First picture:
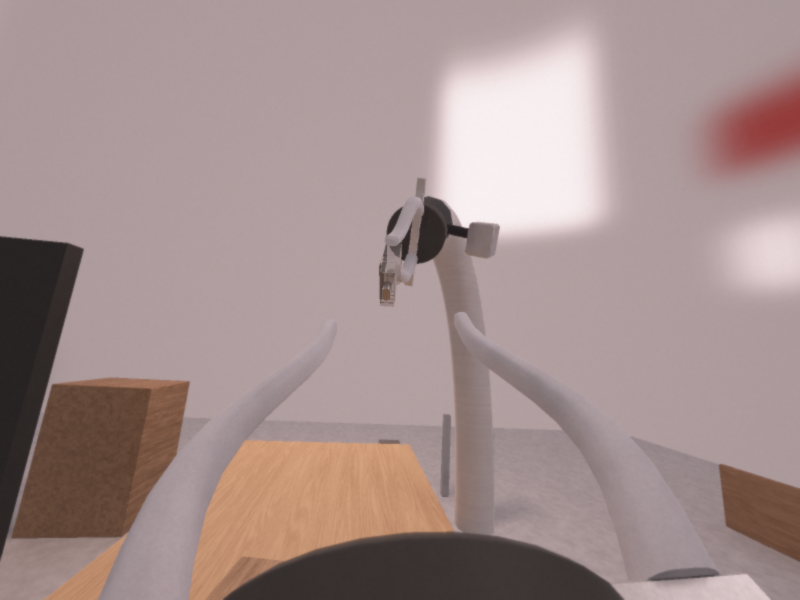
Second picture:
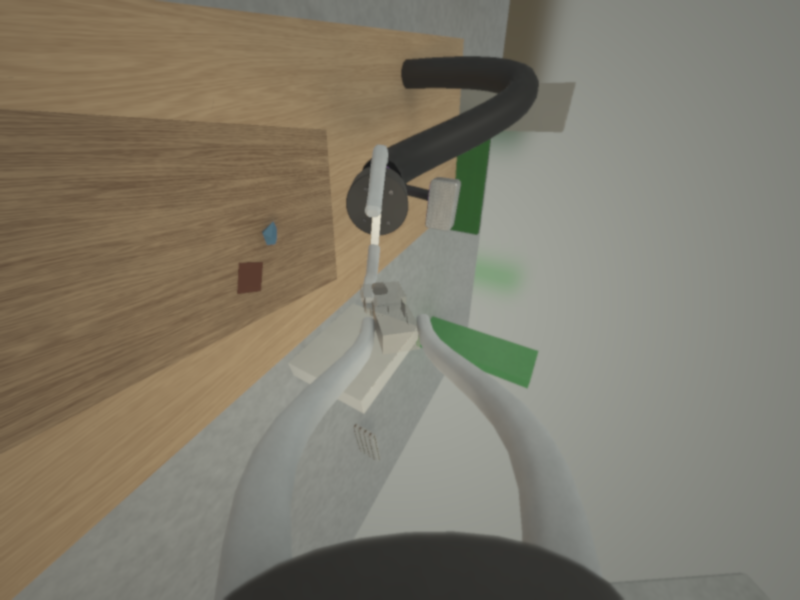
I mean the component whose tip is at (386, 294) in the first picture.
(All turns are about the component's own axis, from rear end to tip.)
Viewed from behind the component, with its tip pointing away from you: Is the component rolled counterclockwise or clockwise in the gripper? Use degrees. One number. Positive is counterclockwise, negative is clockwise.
-4
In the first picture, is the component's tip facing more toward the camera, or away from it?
Toward
